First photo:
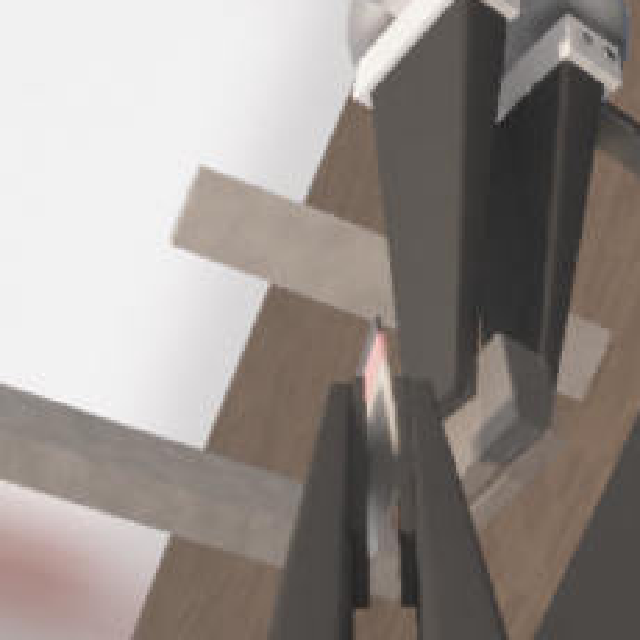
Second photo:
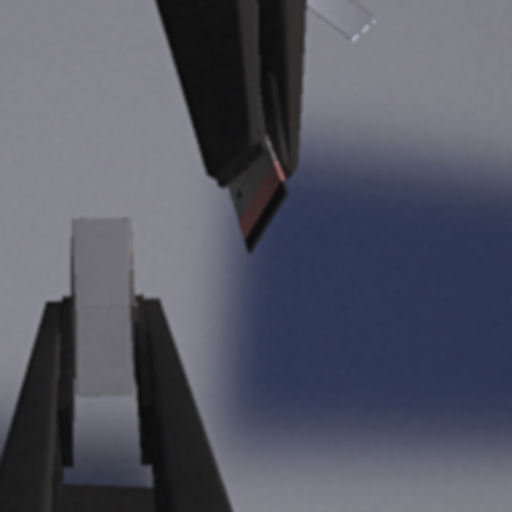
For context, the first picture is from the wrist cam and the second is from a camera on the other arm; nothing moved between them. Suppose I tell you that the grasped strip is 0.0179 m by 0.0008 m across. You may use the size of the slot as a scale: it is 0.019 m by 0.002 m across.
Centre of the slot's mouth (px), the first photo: (491, 482)
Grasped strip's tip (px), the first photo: (364, 358)
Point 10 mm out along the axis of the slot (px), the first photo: (498, 523)
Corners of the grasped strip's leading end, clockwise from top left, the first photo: (375, 315), (380, 315), (353, 398), (349, 398)
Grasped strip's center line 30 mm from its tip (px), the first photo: (384, 497)
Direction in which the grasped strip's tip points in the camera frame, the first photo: [-0.12, -0.70, 0.71]
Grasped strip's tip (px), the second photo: (268, 223)
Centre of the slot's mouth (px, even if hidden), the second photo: (102, 266)
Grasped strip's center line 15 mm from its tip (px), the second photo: (252, 178)
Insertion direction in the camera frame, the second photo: [0.04, 0.75, -0.66]
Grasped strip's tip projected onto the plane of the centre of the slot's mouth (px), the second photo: (268, 226)
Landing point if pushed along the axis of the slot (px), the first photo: (364, 355)

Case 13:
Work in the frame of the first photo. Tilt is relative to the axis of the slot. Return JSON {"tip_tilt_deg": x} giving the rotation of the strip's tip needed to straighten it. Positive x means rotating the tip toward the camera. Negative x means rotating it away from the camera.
{"tip_tilt_deg": -5}

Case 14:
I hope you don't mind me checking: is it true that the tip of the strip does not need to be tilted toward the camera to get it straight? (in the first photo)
Yes

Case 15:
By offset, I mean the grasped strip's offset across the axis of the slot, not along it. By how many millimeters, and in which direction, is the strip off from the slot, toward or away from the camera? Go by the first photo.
31.7 mm toward the camera

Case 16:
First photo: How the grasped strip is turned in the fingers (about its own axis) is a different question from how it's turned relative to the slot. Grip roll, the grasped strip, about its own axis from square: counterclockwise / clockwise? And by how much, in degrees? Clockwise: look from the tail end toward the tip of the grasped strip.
Clockwise, 15°

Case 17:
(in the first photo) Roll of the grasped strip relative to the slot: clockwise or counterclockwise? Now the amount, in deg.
Counterclockwise, 21°

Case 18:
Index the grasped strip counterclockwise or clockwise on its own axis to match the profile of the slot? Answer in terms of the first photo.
Clockwise
